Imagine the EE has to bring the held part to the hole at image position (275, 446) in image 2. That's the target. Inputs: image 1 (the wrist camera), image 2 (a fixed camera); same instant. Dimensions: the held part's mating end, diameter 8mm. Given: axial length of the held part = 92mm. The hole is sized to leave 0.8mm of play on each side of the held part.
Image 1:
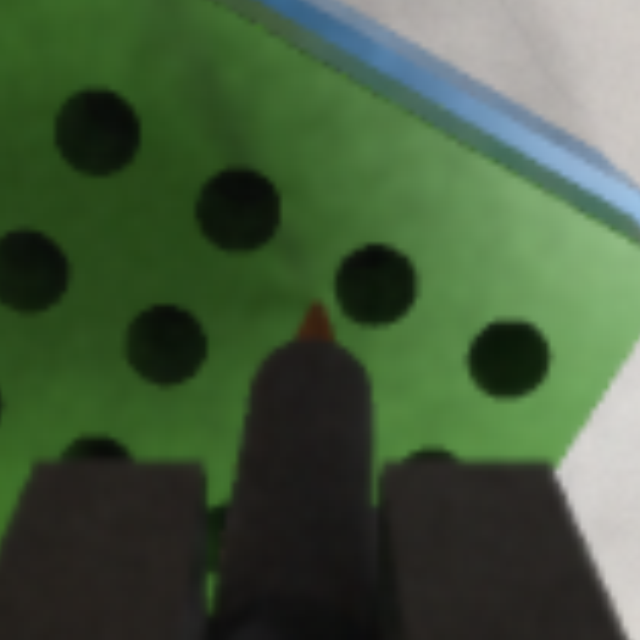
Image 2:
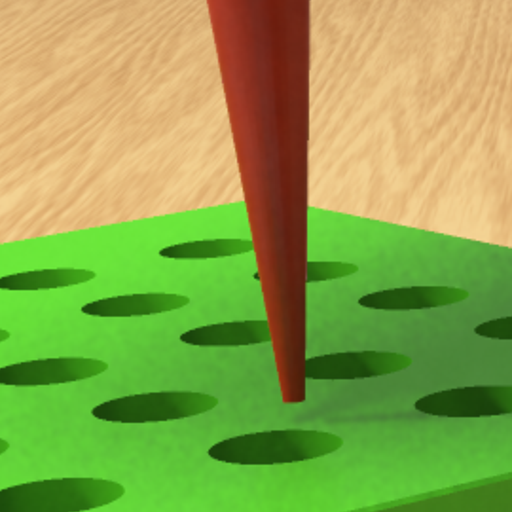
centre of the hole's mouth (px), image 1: [375, 286]
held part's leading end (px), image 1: [318, 307]
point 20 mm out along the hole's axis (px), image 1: [384, 328]
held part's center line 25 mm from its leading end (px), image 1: [313, 373]
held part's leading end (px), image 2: [294, 401]
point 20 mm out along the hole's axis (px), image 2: [254, 166]
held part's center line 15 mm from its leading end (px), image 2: [276, 195]
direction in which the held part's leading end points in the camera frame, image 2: [0.09, 0.99, 0.07]
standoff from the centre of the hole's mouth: 1.6 mm
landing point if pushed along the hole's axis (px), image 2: [295, 422]
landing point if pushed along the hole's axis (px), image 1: [317, 304]
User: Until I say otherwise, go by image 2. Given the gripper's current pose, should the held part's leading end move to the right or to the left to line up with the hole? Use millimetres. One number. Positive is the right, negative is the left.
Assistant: -1.6
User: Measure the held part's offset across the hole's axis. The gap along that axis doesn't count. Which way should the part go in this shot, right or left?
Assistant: It should go left.
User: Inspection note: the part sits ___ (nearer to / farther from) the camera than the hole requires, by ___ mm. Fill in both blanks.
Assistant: Farther from, 6.6 mm
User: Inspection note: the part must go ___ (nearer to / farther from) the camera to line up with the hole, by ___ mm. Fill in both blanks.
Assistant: Nearer to, 6.6 mm
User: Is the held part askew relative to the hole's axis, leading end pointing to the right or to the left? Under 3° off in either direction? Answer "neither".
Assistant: neither
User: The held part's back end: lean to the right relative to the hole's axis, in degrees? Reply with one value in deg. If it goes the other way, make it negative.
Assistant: -1
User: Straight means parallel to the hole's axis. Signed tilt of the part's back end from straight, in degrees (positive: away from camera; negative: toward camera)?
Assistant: +3°
